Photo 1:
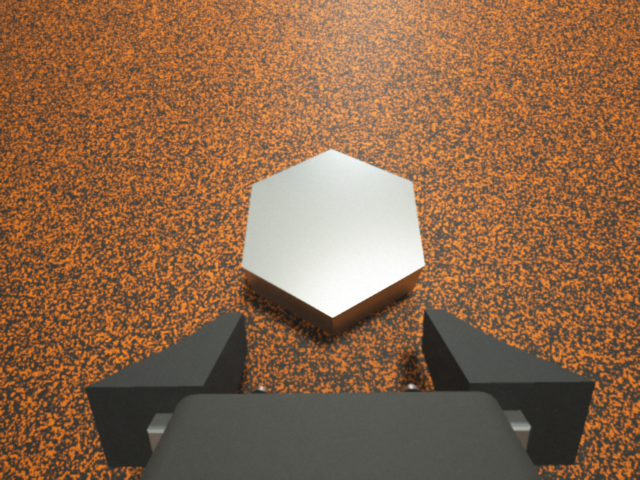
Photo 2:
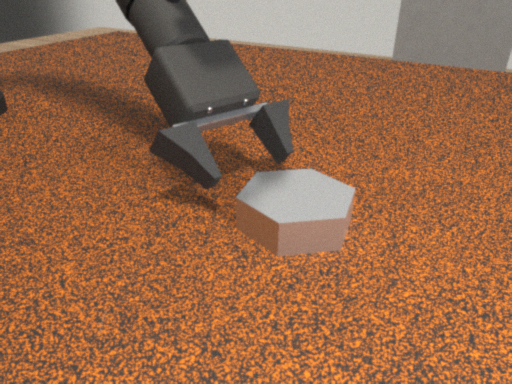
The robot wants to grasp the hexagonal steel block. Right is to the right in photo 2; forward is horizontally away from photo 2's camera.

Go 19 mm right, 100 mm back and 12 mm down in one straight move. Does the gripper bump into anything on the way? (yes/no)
yes
